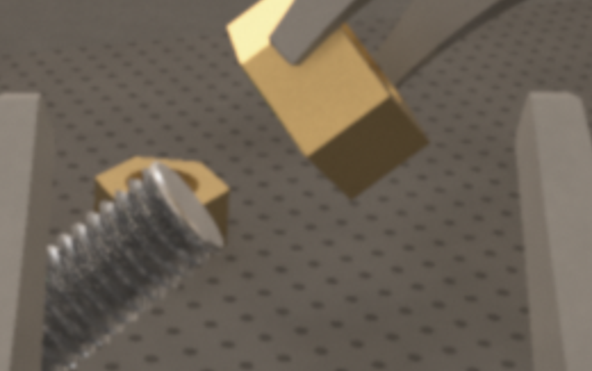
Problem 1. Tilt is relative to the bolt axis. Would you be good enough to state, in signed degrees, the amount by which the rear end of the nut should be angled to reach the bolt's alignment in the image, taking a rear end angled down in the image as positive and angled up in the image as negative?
-2°
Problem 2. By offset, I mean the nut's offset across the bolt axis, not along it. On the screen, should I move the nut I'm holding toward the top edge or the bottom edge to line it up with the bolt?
bottom
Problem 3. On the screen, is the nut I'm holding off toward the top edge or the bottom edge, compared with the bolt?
top
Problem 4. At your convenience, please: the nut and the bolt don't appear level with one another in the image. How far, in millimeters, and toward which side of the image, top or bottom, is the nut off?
Toward the top, 1.9 mm
